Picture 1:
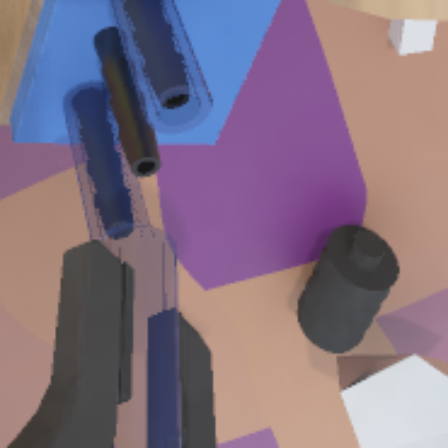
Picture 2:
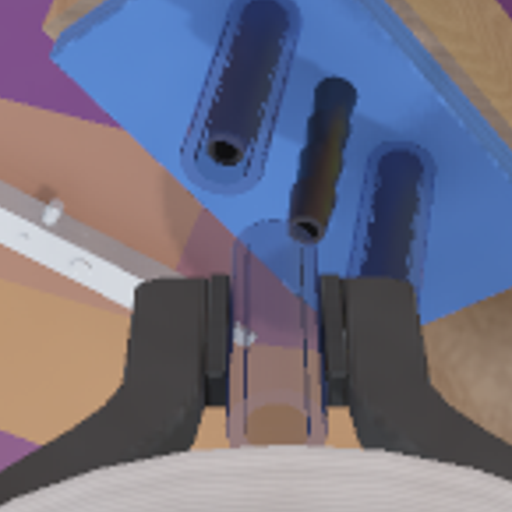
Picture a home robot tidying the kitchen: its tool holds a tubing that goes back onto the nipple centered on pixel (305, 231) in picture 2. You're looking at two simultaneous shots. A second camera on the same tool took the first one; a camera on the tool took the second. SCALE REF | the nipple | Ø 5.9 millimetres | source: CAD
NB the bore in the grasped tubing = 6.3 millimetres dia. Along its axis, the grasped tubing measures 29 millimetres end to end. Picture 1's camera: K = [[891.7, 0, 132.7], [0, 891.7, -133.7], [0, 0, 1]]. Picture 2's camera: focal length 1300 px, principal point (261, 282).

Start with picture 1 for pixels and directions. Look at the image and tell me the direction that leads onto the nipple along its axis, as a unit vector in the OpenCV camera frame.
[-0.22, -0.54, 0.81]
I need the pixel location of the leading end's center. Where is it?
(142, 246)
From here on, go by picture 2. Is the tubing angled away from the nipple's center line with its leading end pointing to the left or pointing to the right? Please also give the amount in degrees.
left, 8°
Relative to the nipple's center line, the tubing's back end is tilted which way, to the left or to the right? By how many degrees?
right, 8°
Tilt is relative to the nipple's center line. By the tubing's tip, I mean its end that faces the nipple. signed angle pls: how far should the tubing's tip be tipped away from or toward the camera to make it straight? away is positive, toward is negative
-12°
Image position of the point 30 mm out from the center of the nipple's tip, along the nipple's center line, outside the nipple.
(262, 427)
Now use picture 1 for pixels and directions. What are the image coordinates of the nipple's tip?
(146, 167)
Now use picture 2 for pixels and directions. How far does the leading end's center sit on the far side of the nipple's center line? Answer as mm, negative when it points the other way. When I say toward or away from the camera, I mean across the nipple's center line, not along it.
-4.4
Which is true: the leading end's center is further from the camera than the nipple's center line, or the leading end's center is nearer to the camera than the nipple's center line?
nearer
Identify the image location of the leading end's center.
(274, 254)
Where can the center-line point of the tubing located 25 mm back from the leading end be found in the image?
(276, 399)
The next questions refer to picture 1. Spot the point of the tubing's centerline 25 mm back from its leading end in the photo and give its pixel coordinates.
(139, 434)
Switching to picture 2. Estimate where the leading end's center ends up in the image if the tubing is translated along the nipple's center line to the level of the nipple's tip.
(287, 198)
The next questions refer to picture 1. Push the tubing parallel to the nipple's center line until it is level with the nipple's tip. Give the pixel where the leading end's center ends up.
(128, 190)
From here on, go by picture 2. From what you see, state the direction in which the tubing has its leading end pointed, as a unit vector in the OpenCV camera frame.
[0.00, -0.57, 0.82]
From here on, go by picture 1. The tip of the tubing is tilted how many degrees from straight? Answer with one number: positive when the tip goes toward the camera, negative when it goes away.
-5°
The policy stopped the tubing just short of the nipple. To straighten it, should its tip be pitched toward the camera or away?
Its tip should be pitched toward the camera.
